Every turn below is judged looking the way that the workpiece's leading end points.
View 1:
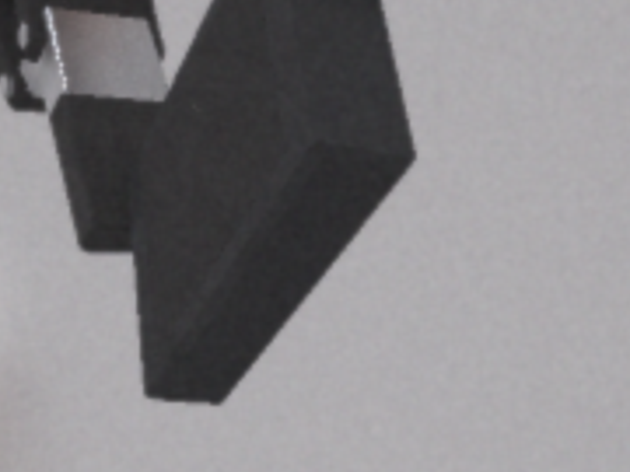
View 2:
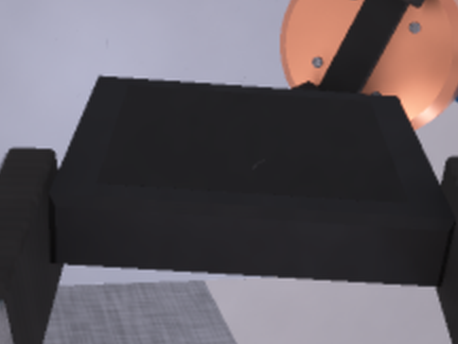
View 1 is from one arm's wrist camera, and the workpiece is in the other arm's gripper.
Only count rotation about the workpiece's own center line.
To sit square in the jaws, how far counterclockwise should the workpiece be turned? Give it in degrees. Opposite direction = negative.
3
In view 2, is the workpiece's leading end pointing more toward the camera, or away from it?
Away
